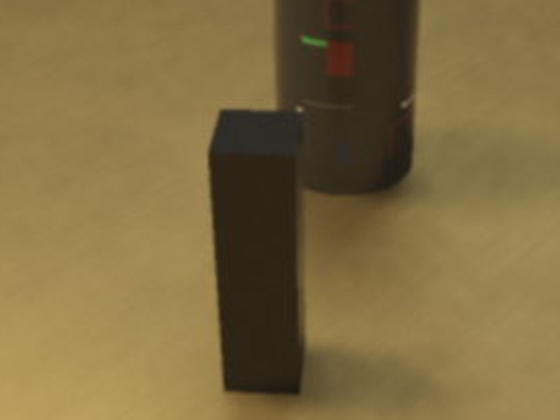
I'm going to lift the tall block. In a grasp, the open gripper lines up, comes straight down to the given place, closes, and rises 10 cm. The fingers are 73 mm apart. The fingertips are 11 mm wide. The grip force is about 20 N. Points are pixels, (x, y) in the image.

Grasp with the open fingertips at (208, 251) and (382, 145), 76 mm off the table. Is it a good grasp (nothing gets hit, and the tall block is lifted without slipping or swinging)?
No.
